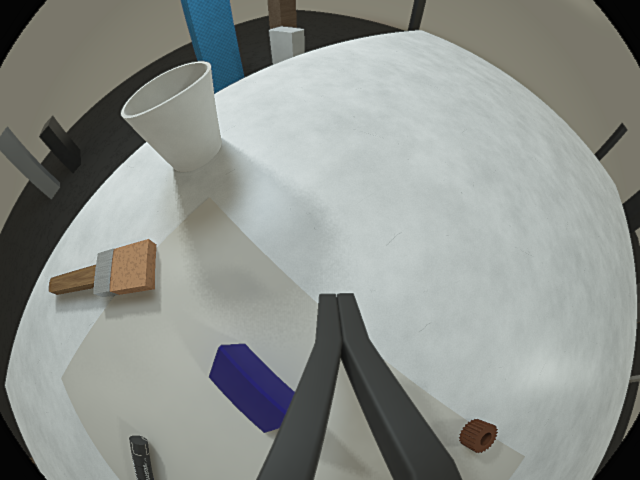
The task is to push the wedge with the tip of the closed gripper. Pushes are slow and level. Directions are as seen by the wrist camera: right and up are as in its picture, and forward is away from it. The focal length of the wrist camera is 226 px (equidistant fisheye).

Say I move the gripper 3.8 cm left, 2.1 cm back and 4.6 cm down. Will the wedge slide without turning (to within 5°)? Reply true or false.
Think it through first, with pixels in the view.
The push goes from (336, 304) to (259, 400).
In the view, it goes mostly down.
The center of mass is at (253, 388). Projected to the push's height, it's at (243, 396).
The push's line passes right of the center of mass.
Pushing down, right of the center of mass, turns it clockwise.
Answer: false
